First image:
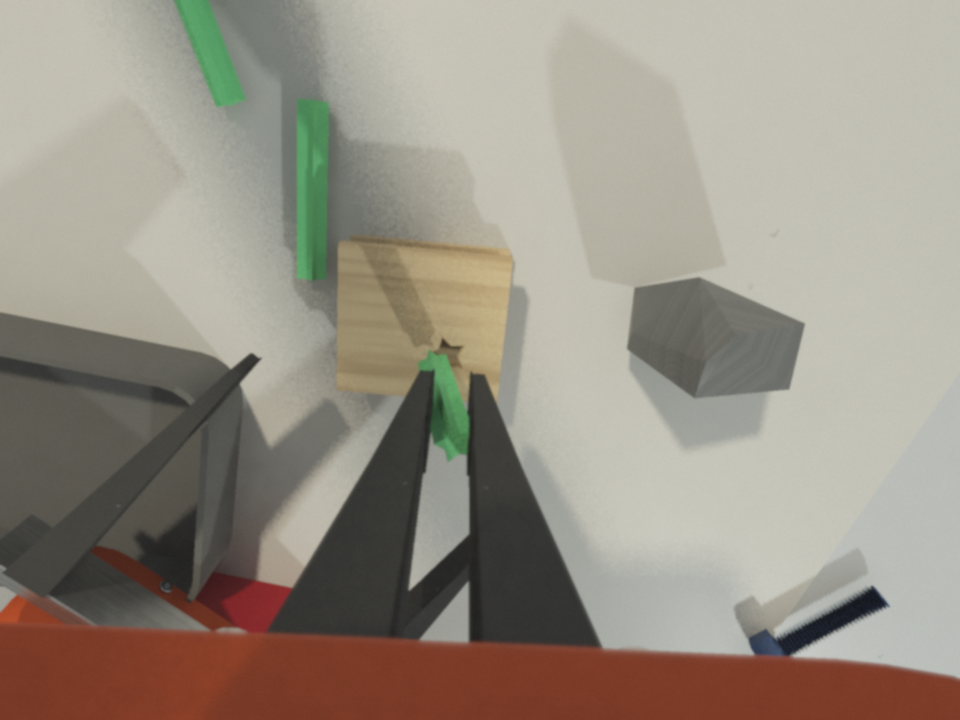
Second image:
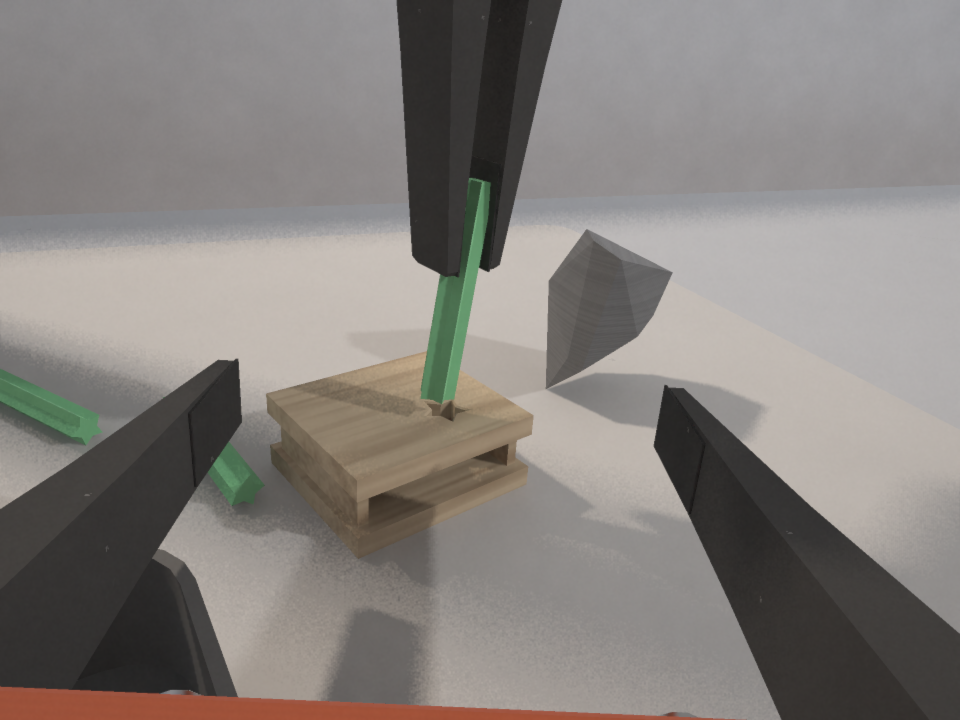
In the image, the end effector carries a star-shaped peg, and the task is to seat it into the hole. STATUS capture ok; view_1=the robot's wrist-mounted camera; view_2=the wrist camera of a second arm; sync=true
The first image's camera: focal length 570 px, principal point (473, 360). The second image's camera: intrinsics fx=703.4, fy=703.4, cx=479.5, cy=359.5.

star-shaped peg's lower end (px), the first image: (433, 362)
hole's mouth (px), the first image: (446, 355)
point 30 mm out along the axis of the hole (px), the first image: (440, 390)
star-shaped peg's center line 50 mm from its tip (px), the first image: (452, 432)
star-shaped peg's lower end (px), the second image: (435, 396)
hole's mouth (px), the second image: (444, 409)
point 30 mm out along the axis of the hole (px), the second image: (449, 304)
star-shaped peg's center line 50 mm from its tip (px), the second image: (469, 205)
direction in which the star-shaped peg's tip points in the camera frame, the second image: [-0.18, 0.93, 0.31]
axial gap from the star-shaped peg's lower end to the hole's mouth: 5.3 mm
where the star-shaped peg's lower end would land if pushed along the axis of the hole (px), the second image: (434, 414)
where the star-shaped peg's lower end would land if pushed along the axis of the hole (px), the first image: (434, 357)
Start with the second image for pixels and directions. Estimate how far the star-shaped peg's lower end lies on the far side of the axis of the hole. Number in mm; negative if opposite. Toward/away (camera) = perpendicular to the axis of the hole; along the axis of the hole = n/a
-3.1
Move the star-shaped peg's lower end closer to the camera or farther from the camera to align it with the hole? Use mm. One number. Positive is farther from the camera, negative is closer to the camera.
3.1
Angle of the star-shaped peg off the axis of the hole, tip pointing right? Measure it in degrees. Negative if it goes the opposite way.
-7
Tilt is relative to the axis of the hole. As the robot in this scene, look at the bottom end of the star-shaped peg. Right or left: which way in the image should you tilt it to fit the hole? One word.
right
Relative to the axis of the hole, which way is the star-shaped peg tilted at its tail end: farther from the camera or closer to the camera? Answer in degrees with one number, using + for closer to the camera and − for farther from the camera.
-7
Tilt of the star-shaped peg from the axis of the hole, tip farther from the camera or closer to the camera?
closer
